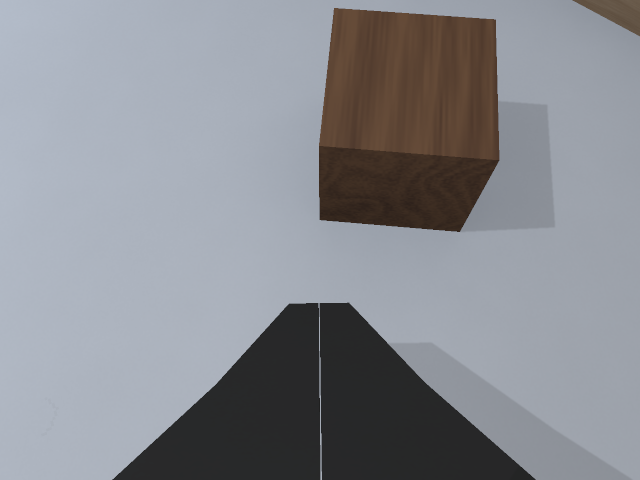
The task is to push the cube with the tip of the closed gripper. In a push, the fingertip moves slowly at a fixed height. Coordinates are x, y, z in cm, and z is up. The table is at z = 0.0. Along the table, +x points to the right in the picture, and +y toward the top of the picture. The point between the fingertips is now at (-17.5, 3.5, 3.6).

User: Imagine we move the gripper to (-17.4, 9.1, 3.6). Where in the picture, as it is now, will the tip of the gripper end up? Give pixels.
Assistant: (323, 110)

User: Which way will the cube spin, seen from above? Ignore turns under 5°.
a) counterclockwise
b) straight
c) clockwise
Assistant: c

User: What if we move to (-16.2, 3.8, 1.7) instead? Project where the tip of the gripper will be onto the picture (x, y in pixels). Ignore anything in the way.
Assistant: (368, 323)
